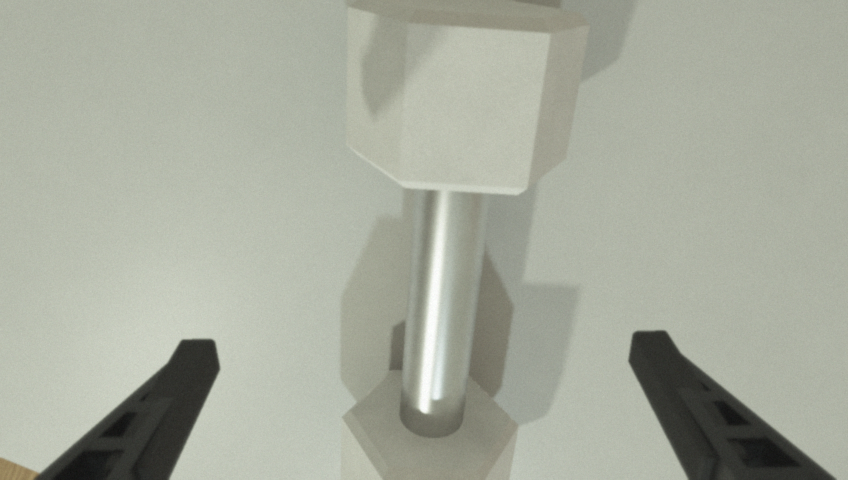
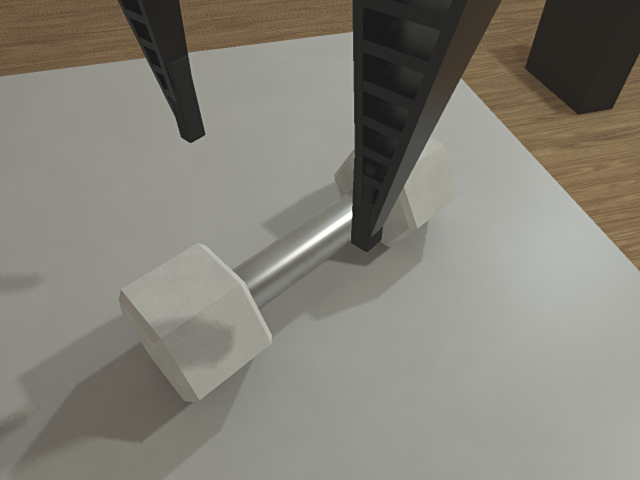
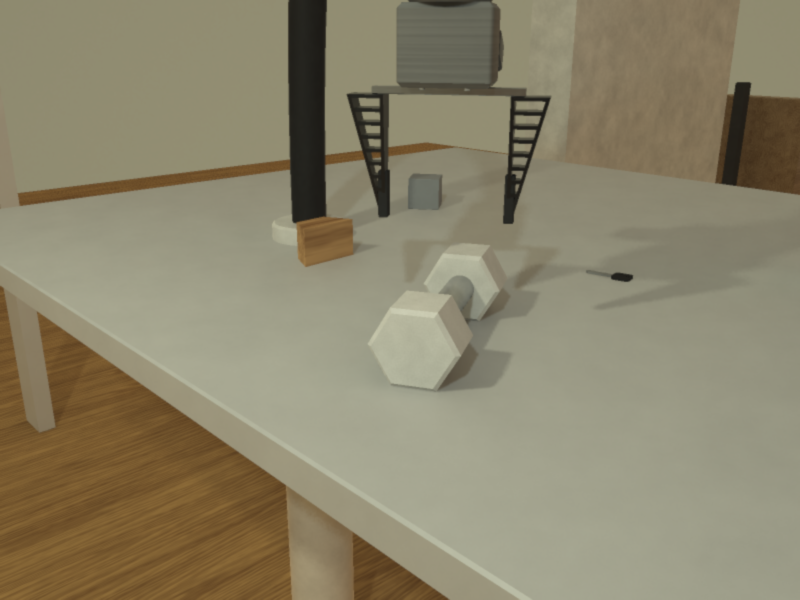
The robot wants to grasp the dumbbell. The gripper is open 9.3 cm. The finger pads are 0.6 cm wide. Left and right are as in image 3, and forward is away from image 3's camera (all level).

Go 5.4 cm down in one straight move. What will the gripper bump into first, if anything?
Nothing
